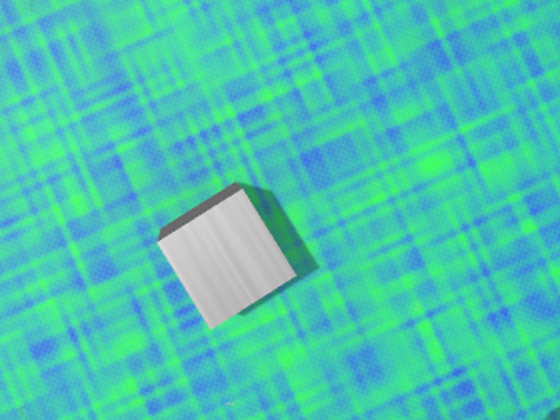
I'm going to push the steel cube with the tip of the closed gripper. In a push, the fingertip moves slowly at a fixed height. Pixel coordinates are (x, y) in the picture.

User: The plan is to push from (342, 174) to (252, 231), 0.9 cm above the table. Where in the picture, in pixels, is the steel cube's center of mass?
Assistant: (223, 250)

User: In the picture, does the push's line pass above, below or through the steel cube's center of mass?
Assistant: Through it

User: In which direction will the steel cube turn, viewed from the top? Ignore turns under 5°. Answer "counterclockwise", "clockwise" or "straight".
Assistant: straight
